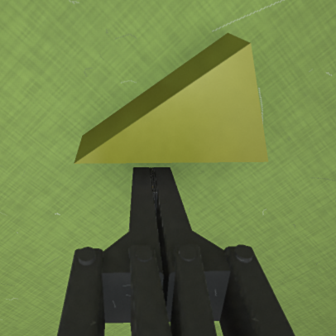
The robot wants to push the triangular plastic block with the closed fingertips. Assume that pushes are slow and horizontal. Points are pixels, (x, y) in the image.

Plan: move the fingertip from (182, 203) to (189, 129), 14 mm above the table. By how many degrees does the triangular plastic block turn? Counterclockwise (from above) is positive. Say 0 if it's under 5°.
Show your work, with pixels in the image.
In the image, it goes mostly up.
The center of mass is at (188, 114). Projected to the push's height, it's at (190, 118).
The push's line passes through the center of mass.
Pushing up, through the center of mass, slides it with almost no turn.
Answer: 0
